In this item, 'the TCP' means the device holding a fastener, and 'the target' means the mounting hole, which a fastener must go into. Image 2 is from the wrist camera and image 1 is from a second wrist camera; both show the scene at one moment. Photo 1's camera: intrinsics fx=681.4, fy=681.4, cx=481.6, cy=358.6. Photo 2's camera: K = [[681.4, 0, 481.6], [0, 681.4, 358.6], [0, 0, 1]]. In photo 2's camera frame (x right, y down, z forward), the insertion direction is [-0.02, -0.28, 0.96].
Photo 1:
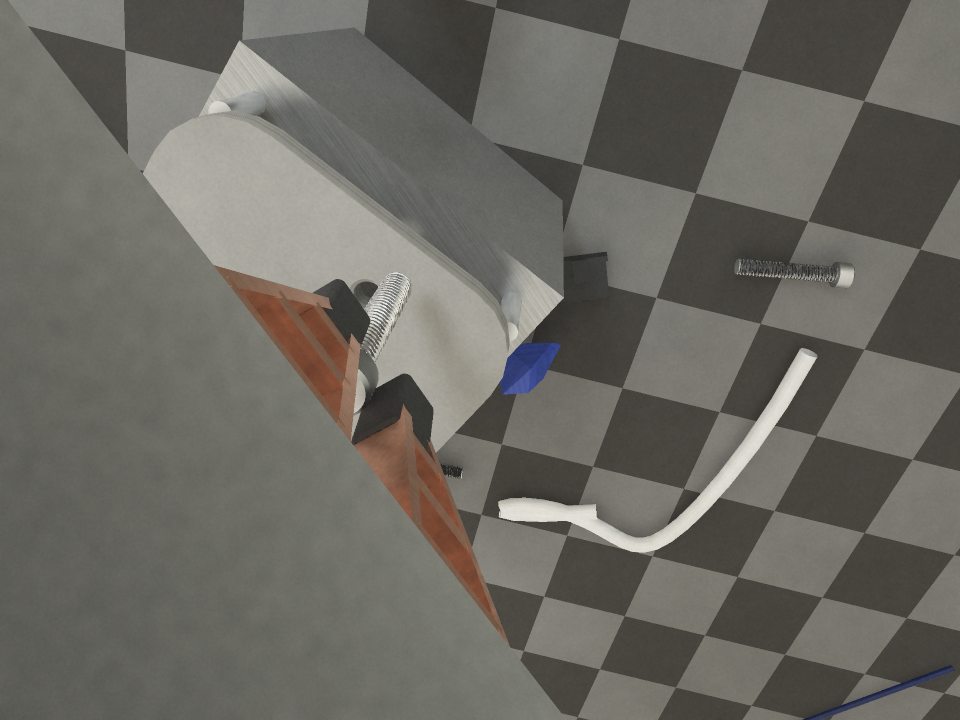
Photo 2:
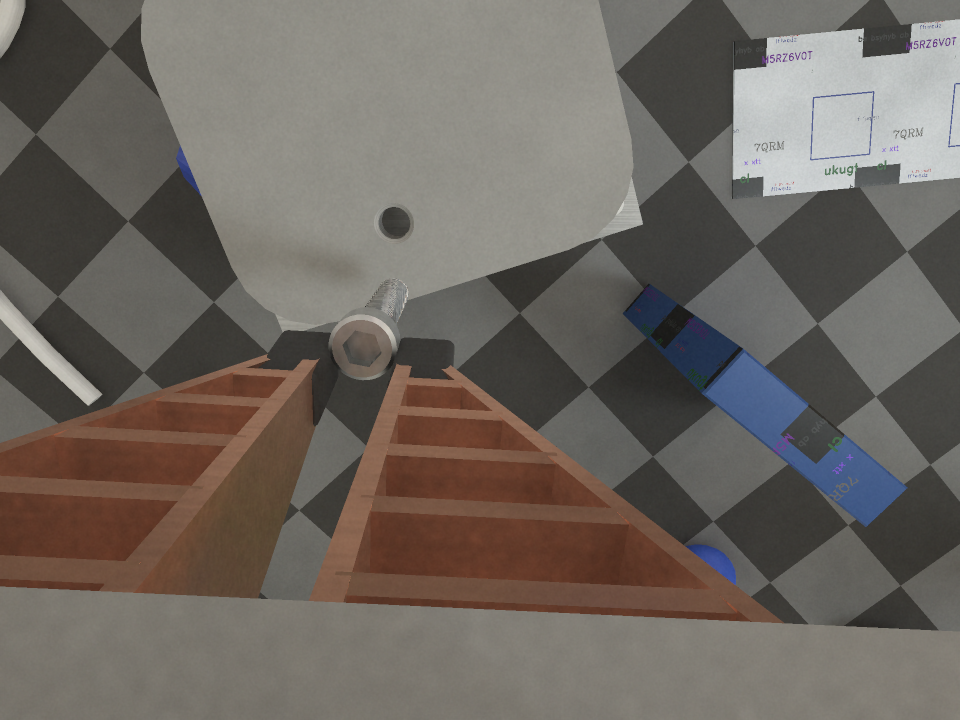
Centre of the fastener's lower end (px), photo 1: [397, 286]
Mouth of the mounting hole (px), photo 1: [367, 297]
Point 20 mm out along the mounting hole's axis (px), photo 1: [340, 337]
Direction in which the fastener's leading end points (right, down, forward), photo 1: [0.10, -0.46, 0.88]
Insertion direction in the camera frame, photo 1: [0.10, -0.46, 0.88]
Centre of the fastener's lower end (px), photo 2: [393, 293]
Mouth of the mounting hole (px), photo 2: [393, 223]
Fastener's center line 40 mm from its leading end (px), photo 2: [362, 348]
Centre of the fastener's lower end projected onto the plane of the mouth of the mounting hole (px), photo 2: [399, 282]
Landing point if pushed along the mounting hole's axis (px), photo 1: [409, 265]

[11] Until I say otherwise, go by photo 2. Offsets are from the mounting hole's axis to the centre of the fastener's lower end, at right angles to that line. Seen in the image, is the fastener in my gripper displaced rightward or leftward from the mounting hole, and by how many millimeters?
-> Rightward, 0.7 mm

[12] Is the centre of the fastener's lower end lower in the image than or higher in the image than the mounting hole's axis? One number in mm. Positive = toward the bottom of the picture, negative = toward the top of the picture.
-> 12.0

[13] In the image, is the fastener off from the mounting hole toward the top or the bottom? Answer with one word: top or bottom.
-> bottom

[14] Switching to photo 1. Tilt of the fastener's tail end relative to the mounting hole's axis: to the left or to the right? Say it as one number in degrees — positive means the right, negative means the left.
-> 0
